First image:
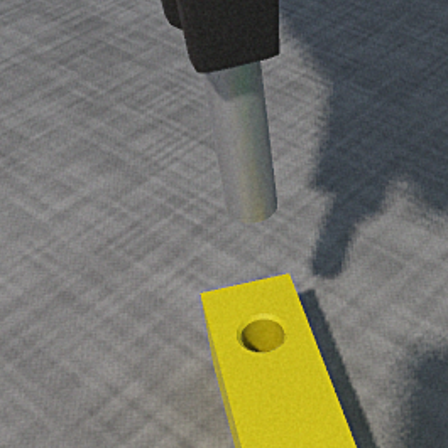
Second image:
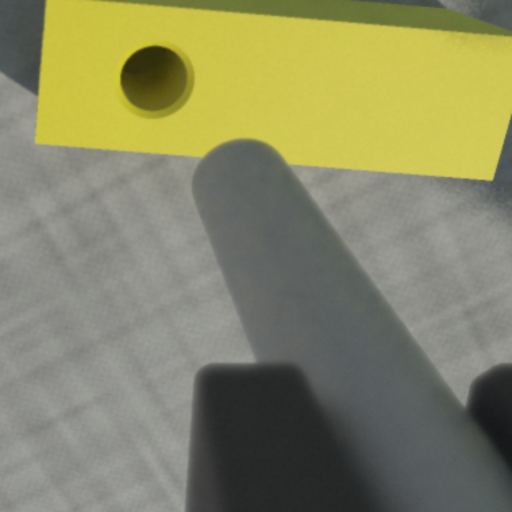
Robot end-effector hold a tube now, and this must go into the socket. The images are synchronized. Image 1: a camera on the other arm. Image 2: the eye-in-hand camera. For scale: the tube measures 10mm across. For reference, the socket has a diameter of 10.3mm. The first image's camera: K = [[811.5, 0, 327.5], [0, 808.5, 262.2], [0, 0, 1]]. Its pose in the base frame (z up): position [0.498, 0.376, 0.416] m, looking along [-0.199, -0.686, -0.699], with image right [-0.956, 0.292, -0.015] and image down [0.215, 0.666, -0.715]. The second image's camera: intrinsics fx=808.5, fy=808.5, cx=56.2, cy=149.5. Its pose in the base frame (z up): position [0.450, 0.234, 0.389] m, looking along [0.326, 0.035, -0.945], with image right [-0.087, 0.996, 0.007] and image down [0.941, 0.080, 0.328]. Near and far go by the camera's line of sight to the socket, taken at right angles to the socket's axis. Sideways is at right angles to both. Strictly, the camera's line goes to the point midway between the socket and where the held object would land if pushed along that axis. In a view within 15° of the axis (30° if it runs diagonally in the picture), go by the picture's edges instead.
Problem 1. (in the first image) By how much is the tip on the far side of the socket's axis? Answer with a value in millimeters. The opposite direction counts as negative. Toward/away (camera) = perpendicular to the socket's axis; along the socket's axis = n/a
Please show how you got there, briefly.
The first image: tip at [252, 206], socket at [262, 332]
The second image: tip at [240, 184], socket at [154, 80]
Let g be the gap along the axis, d the offset away from the first image's camera, and s the offset to the right in the first image
s ≈ 0.7 mm
In the first image it looks 24.9 mm out along the axis: 0.66 g + 0.75 d = 24.9
In the second image it looks 13.4 mm out along the axis: 0.27 g - 0.64 d - 0.72 s = 13.4
Solving: g = 42.2 mm, d = -3.9 mm
=> -3.9

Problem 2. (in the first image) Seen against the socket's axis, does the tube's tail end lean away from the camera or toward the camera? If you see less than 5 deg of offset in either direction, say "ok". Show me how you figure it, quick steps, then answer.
If it were straight, the tube would be seen about 50° from end-on
It's seen about 50° from end-on
Its tail end leans 50 - 50 = 0°
=> ok

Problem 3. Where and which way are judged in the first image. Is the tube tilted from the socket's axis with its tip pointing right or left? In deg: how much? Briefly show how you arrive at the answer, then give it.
Tip at [252, 206]
20 mm back along its center line: [239, 121]
If it were straight, that would be at [243, 121]
The difference has a component of 3.7 px left
At about 5.62 px/mm, that's 3.7 / 5.62 = 0.7 mm
Its tail end leans asin(0.7 / 20) = 2° that way, so its tip points right
=> Right, 2 deg

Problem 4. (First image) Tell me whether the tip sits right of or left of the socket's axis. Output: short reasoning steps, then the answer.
Tip at [252, 206], socket at [262, 332]
Gap along the axis ≈ 42.1 mm
Pushed straight in, it lands at [266, 344]
Its miss has a component of 3.0 px right
Scale that way ≈ 4.29 px/mm
Offset = 3.0 / 4.29 = 0.7 mm
=> Right
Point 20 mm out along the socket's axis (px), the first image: [255, 272]
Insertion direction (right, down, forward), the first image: [0.01, 0.71, 0.70]
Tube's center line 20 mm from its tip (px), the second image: [295, 285]
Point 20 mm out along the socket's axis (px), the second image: [173, 119]
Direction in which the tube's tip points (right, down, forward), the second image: [0.00, -0.36, 0.93]
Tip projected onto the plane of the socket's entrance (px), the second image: [179, 81]
